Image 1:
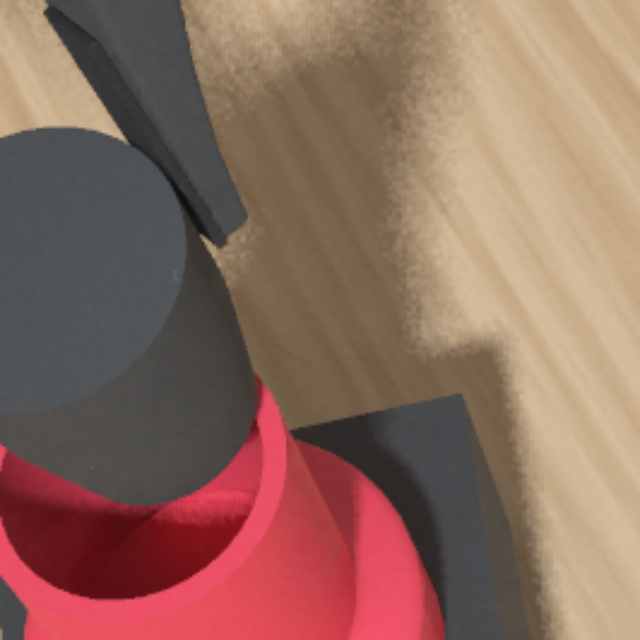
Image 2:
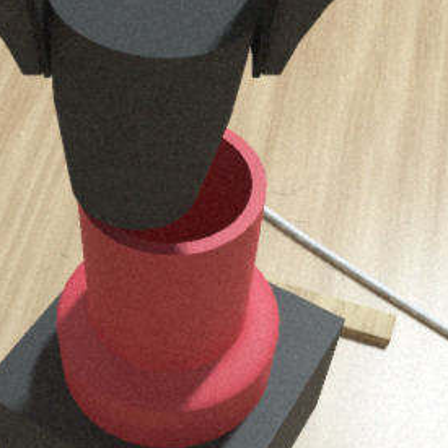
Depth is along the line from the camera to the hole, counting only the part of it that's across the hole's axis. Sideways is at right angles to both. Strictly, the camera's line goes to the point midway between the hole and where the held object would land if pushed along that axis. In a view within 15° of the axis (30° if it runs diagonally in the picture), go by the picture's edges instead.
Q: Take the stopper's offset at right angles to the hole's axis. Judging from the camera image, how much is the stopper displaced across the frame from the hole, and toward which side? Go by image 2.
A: 7 mm toward the left
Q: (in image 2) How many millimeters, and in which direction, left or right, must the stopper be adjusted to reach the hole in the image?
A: 7 mm, right
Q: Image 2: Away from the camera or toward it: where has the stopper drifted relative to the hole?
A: Toward it
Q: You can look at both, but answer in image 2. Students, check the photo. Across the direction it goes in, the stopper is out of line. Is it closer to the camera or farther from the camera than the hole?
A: Closer
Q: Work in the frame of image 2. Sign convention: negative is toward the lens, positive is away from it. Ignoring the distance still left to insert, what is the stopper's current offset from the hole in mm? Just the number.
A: -3
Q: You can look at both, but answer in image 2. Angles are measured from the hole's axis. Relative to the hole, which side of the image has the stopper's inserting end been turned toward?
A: Left
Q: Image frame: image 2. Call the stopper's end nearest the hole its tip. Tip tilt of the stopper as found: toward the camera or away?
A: As found, the tip is tilted 2° toward the camera.
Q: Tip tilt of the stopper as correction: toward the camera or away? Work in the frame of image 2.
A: As correction, the tip should be tilted 2° away from the camera.
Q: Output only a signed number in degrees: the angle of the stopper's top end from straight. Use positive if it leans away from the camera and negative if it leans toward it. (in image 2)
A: 2
